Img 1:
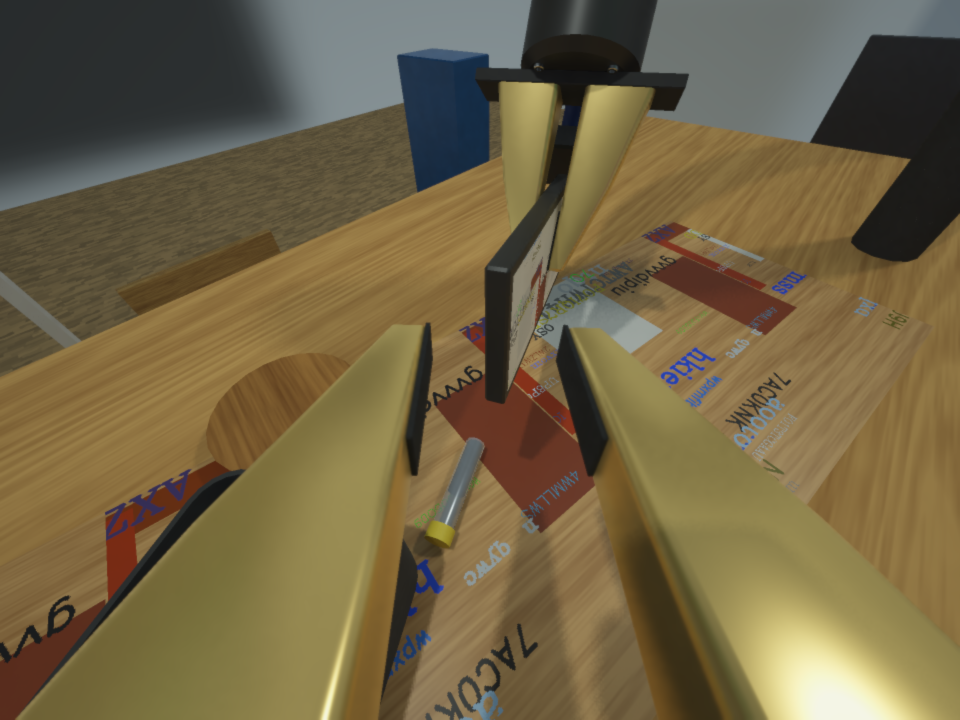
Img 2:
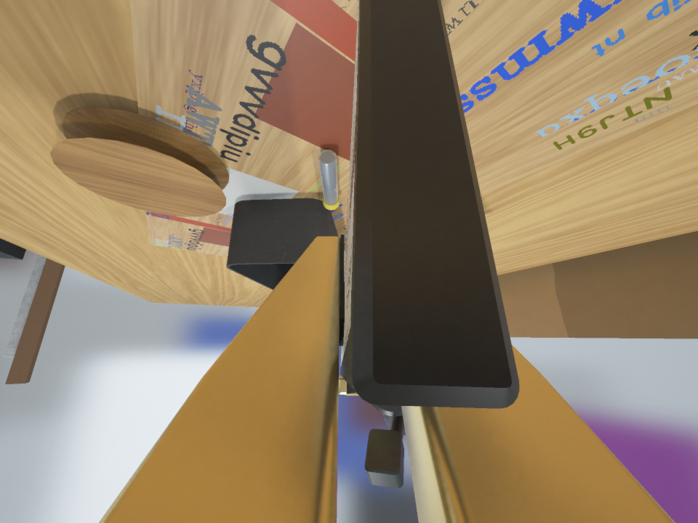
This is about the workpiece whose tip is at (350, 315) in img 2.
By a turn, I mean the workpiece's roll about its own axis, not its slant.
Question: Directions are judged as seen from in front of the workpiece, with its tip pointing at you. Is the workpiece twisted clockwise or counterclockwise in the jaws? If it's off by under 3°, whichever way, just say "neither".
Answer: neither

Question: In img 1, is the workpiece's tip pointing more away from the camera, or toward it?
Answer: Toward

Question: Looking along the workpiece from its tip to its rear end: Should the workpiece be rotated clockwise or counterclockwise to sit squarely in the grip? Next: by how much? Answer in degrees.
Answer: 2° clockwise
